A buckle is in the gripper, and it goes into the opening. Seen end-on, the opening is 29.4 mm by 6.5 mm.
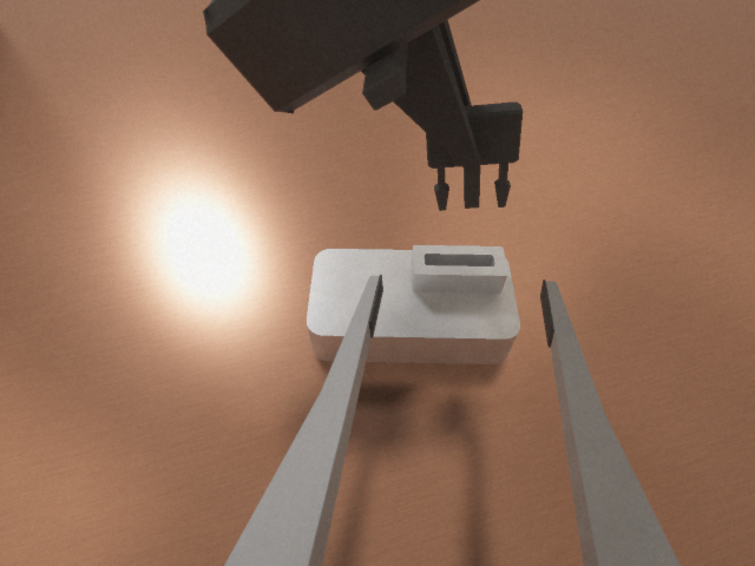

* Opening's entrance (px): (459, 260)
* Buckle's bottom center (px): (471, 205)
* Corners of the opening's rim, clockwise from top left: (424, 253), (493, 254), (495, 266), (424, 265)
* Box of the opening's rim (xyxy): [424, 253, 495, 266]
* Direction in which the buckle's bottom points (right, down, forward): [0.12, 0.72, 0.68]
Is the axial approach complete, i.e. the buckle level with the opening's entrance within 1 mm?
No
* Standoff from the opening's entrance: 2.29 cm
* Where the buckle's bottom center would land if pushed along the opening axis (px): (462, 243)
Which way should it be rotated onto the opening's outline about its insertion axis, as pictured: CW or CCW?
CCW
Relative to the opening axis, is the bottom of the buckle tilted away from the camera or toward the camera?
Toward
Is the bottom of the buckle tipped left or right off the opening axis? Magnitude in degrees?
Right, 10°
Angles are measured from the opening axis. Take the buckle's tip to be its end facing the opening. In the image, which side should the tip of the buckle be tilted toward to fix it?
Left
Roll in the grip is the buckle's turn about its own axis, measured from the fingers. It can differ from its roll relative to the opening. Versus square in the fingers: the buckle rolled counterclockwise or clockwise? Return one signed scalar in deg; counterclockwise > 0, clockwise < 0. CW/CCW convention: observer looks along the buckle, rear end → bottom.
1
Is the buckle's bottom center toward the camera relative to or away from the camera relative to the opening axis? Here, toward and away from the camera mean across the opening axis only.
Away
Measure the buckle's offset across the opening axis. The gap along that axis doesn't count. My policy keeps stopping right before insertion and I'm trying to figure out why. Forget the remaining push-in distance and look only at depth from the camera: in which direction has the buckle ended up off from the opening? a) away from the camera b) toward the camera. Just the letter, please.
a
